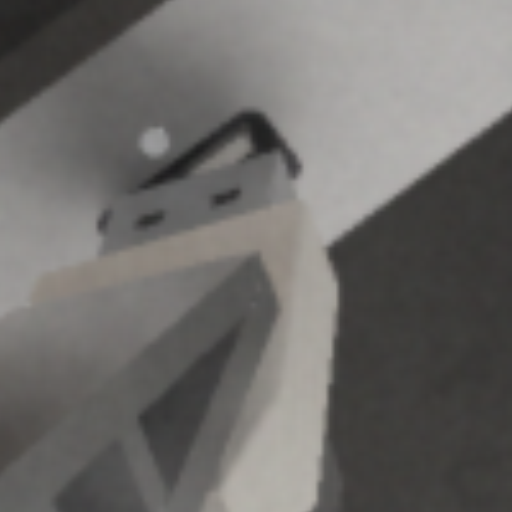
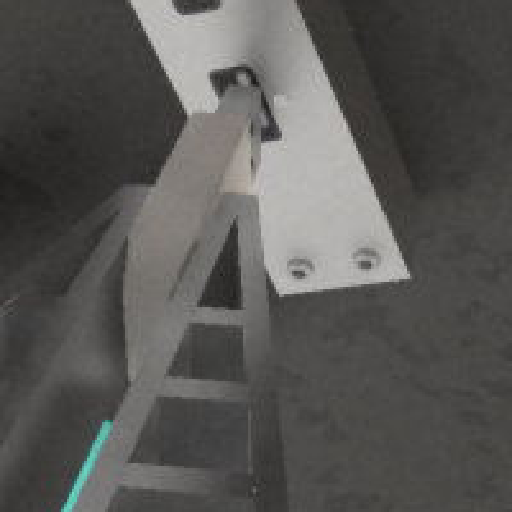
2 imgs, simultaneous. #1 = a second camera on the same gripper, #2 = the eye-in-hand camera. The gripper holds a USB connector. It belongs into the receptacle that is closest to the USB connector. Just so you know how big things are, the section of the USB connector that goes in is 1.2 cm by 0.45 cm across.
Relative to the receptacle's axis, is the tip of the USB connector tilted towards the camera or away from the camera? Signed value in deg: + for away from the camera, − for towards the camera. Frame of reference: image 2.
9
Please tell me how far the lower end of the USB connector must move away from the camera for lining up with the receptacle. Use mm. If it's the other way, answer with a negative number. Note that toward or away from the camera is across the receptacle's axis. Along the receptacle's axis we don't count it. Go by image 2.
-0.4
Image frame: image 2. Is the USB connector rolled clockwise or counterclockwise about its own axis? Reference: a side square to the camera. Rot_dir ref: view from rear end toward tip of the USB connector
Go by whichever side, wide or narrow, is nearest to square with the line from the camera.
counterclockwise
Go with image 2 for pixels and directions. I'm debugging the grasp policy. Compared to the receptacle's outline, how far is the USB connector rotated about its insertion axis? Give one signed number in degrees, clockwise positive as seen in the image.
17°
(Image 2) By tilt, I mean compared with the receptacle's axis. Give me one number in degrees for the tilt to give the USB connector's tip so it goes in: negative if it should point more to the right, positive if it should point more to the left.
+4°
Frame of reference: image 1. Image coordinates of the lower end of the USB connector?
[207, 201]
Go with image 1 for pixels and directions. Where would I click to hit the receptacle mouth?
[200, 196]
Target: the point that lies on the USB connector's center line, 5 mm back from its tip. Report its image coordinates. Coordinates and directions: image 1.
[200, 233]
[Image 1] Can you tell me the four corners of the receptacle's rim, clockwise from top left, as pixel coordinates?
[105, 223], [251, 116], [293, 169], [149, 275]
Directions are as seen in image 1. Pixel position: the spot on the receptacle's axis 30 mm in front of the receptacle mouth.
[227, 376]
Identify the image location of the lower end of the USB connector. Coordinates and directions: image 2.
[245, 122]
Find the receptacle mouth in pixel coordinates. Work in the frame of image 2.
[245, 106]
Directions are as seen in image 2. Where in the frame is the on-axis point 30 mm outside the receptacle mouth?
[195, 275]
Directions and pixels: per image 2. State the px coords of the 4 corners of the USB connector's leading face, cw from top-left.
[228, 82], [261, 85], [262, 161], [230, 158]
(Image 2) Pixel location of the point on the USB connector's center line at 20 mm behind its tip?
[206, 209]
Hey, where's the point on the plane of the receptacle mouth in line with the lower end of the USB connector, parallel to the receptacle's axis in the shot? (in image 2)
[249, 109]
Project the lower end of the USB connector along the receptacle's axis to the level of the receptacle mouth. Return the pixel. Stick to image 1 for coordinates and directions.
[205, 187]
